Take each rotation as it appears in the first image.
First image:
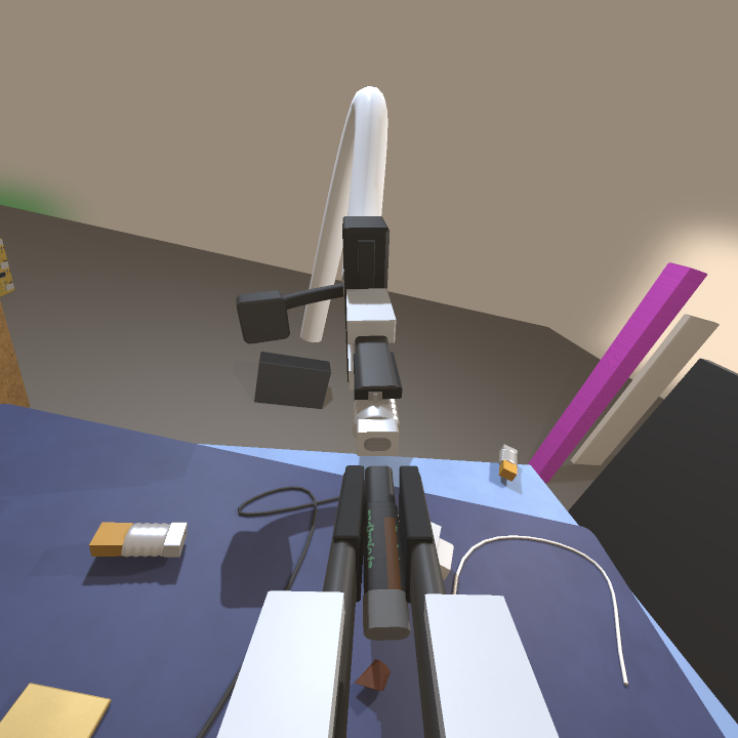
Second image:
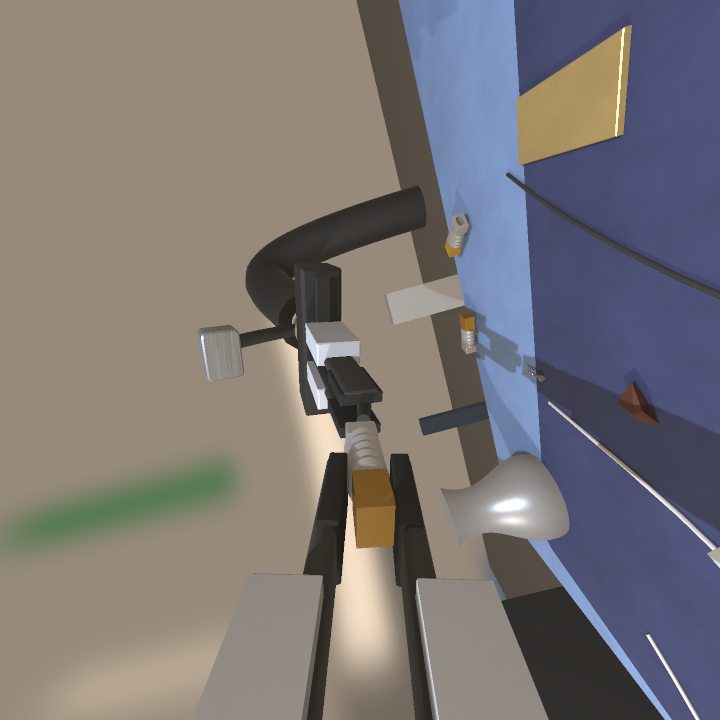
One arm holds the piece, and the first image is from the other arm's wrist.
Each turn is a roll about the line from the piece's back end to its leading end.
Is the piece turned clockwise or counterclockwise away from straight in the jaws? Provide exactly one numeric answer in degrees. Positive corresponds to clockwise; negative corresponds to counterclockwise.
0
